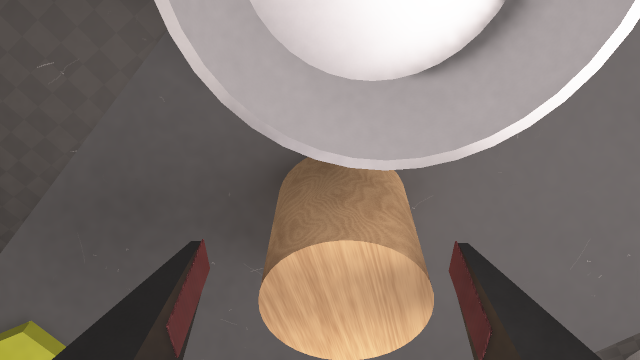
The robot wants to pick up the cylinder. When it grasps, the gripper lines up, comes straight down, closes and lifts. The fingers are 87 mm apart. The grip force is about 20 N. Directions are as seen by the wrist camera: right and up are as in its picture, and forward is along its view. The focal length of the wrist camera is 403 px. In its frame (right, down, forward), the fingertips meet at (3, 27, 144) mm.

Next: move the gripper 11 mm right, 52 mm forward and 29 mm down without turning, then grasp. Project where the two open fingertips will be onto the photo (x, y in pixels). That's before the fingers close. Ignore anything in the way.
(260, 292) and (439, 294)

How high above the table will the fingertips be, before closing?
24 mm

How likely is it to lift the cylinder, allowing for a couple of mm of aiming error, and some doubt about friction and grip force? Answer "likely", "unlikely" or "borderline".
unlikely

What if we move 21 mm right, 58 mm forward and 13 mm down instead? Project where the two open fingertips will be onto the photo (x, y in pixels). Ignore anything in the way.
(281, 257) and (455, 259)

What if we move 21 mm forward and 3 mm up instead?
(221, 238) and (434, 239)

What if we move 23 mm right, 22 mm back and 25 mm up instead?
(263, 183) and (552, 184)

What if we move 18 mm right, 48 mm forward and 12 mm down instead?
(273, 261) and (457, 263)
